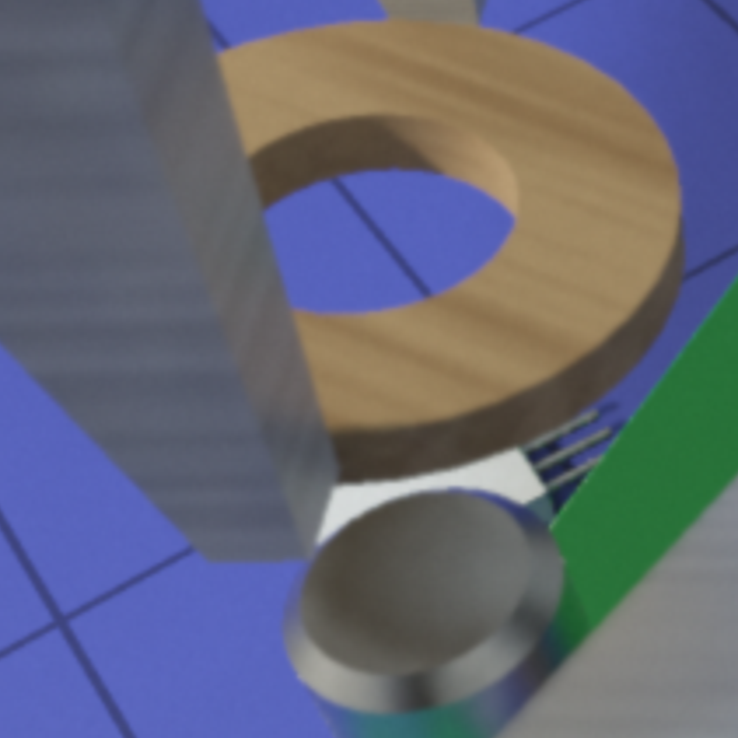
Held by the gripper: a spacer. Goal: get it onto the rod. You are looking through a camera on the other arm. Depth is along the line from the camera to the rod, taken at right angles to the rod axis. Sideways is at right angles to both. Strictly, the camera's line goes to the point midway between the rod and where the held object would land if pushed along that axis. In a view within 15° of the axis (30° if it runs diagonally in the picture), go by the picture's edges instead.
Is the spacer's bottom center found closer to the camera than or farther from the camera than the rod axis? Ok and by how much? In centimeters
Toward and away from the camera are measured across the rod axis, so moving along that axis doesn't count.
farther, 1.20 cm

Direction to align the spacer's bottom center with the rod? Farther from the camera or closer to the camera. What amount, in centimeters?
closer, 1.20 cm

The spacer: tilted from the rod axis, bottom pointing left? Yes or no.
yes

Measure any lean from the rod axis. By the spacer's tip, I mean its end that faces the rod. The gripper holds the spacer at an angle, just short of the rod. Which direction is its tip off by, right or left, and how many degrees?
Left, 8.1 degrees
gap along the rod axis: 1.19 cm
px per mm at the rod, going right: 18.3
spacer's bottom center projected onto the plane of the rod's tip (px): [438, 405]
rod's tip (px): [415, 580]
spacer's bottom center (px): [377, 266]

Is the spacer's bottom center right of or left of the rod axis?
right
